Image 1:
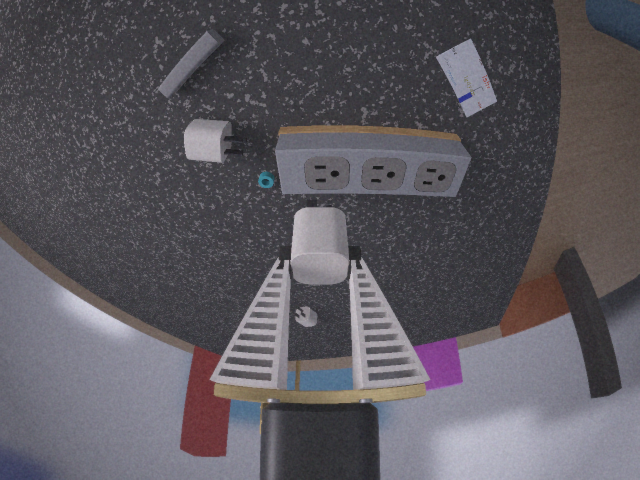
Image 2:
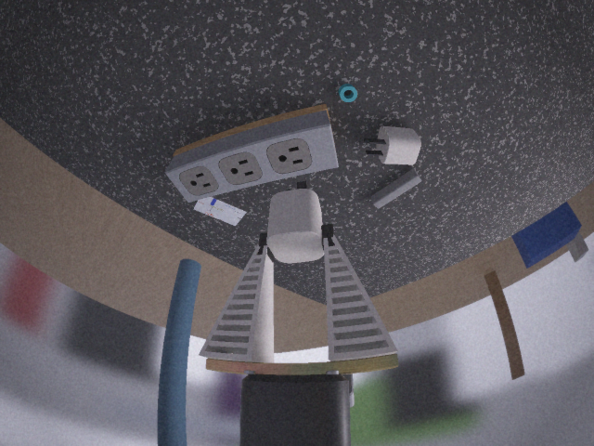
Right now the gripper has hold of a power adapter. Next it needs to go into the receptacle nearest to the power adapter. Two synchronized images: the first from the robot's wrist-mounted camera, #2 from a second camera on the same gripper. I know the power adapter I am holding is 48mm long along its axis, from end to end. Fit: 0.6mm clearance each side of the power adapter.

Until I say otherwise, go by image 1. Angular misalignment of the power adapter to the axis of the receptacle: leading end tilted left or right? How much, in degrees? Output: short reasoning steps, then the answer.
Leading end at (319, 206)
30 mm back along its center line: (319, 243)
If it were straight, that would be at (318, 243)
The difference has a component of 1.2 px right
At about 1.75 px/mm, that's 1.2 / 1.75 = 0.7 mm
Its rear end leans asin(0.7 / 30) = 1° that way, so its leading end points left
Answer: 1 degree left

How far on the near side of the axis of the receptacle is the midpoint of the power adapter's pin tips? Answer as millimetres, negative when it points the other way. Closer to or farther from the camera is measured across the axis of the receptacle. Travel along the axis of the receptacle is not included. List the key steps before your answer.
Image 1: leading end at (319, 206), receptacle at (327, 174)
Image 2: leading end at (296, 189), receptacle at (289, 157)
Let g be the gap along the axis, d the offset away from image 1's camera, and s the offset to the right in image 1
s ≈ -4.6 mm
In image 1 it looks 21.4 mm out along the axis: 0.6 g + 0.8 d + 0.02 s = 21.4
In image 2 it looks 22.7 mm out along the axis: 0.57 g - 0.8 d + 0.2 s = 22.7
Solving: g = 38.6 mm, d = -2.1 mm
Answer: 2.1

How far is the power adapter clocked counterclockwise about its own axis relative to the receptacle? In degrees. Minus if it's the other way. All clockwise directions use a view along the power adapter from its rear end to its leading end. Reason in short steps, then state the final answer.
Across its leading end, its midline runs from (307, 206) to (332, 206)
Matched to the receptacle, that would run from (307, 207) to (332, 206)
So it's rolled about 2° clockwise
Answer: -2
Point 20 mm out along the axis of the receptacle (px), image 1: (327, 190)
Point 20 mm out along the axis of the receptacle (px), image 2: (289, 172)
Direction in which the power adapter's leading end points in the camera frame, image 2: [0.00, -0.78, 0.62]
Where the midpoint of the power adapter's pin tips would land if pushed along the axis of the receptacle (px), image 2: (295, 157)
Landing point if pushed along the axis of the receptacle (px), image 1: (321, 171)

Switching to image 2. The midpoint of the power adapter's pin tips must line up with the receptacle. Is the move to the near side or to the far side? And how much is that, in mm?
0.8 mm to the near side
